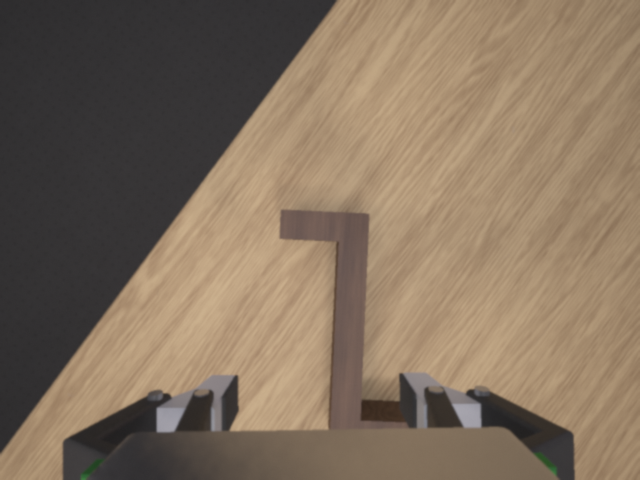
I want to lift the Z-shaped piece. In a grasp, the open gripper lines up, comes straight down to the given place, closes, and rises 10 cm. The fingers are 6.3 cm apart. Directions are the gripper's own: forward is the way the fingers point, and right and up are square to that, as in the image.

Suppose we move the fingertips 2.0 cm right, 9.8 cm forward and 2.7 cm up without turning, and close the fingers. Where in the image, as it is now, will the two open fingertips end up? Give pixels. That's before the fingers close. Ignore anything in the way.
[301, 289] and [391, 288]

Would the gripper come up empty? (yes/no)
no

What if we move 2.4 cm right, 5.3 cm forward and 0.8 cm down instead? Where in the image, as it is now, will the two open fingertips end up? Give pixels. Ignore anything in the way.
[304, 363] and [418, 361]

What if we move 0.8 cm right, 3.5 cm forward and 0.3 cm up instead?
[271, 354] and [397, 353]

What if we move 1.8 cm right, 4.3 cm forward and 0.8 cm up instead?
[291, 339] and [411, 337]

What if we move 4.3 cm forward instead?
[258, 355] and [378, 353]
